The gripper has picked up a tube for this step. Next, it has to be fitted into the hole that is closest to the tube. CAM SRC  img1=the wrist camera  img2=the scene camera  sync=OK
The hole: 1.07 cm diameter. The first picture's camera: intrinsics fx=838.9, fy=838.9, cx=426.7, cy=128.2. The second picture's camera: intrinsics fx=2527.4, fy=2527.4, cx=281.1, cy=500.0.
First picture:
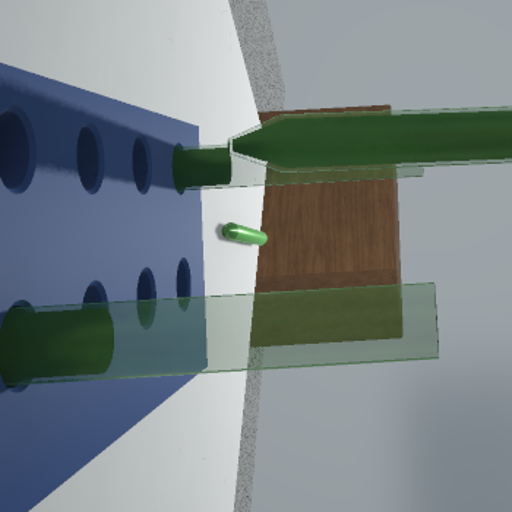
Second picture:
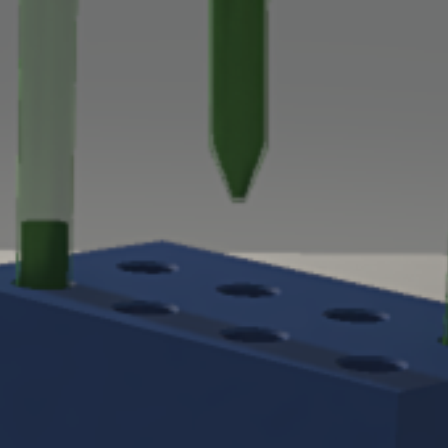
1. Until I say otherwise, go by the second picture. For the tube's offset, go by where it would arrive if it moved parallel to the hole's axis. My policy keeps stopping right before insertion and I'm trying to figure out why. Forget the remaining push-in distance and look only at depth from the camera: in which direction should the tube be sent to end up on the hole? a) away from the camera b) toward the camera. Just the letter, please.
b
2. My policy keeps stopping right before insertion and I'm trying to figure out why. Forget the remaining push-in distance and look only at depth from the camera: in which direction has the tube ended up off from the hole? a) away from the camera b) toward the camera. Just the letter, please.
a
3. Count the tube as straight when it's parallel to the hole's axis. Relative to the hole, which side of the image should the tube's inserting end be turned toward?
Left
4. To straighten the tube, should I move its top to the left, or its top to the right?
Top to the right
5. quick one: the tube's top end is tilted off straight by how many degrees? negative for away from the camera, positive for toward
-3.1°
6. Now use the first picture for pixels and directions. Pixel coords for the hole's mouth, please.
(91, 158)
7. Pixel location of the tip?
(228, 145)
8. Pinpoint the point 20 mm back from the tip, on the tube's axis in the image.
(345, 141)
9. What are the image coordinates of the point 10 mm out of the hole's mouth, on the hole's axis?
(151, 154)
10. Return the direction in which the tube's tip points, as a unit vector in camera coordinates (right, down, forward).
[-1.00, 0.04, -0.08]
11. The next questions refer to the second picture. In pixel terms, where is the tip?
(238, 201)
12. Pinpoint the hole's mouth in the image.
(253, 334)
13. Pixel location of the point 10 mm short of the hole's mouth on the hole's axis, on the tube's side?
(255, 276)
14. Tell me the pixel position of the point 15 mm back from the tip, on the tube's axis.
(238, 110)
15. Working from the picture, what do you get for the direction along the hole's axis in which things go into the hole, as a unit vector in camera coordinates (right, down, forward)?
[-0.04, 0.96, 0.28]
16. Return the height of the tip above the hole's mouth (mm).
22.1
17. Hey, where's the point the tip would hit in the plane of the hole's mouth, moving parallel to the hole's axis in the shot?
(233, 331)
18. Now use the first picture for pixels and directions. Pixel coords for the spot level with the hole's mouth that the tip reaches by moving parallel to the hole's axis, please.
(99, 153)
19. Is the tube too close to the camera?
No.
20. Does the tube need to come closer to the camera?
Yes.
